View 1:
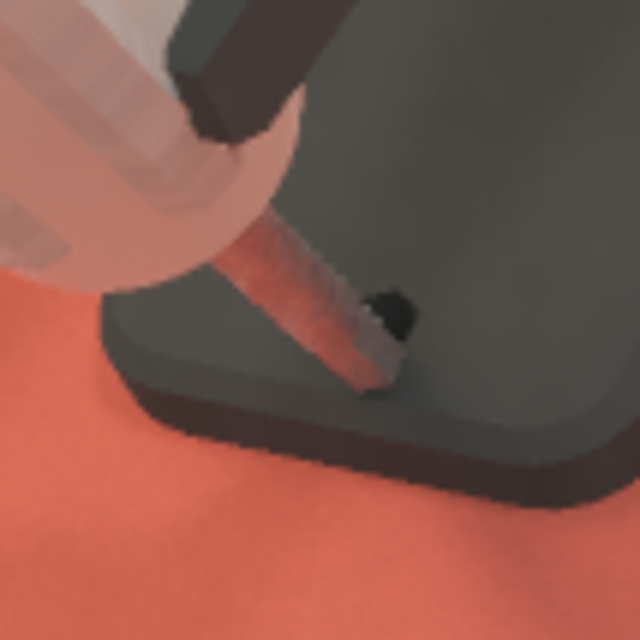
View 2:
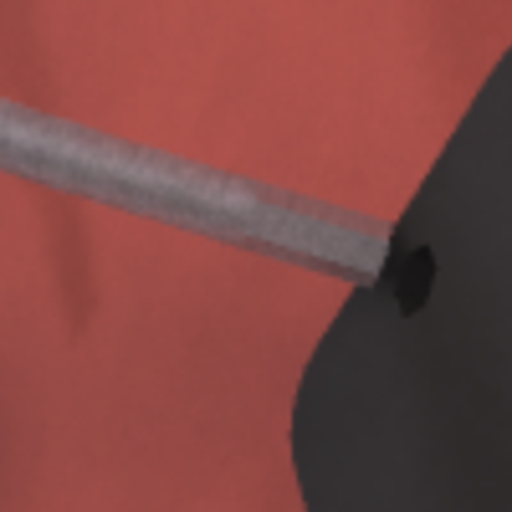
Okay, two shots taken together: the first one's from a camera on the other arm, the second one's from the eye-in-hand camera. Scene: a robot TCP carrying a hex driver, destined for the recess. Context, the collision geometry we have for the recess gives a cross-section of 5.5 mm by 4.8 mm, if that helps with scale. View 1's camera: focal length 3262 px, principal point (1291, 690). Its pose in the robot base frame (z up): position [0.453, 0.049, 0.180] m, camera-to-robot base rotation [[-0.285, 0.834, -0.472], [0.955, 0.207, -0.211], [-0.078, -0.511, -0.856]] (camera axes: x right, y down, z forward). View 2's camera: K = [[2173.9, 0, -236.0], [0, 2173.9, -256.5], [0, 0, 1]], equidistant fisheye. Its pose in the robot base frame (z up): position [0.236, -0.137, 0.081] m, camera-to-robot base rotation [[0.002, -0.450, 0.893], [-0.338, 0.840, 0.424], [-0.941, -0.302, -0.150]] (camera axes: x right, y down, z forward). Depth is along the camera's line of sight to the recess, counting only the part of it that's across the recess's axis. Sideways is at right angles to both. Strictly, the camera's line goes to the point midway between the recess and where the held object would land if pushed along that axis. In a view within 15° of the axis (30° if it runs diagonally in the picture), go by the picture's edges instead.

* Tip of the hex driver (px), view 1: (371, 359)
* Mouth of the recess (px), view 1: (381, 320)
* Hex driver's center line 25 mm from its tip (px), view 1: (252, 244)
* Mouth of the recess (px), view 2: (415, 280)
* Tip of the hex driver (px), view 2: (385, 256)
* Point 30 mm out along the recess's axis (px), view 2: (14, 174)
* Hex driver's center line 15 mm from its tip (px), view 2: (181, 193)
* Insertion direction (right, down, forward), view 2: [0.94, 0.30, 0.15]
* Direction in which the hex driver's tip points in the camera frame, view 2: [0.93, 0.29, -0.22]
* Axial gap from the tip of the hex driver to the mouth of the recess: 0.8 mm
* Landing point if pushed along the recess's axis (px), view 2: (395, 259)
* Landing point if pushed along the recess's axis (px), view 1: (374, 366)
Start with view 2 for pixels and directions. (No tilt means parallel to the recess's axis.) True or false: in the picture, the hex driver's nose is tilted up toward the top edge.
False
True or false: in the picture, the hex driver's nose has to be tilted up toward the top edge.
True
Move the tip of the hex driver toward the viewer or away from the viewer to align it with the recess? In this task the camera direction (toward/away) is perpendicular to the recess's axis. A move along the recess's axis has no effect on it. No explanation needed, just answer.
Toward
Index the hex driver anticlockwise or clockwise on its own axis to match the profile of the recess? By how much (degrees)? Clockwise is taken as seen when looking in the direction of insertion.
0°
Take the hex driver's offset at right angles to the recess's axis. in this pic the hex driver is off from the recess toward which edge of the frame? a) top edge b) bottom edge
a
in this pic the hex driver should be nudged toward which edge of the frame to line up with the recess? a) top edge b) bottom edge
b
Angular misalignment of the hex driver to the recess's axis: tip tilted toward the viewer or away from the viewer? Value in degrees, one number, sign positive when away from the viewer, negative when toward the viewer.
-21
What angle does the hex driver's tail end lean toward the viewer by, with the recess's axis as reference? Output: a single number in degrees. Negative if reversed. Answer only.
-21
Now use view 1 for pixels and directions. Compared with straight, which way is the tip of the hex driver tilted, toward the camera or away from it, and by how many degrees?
Away from the camera, 20°
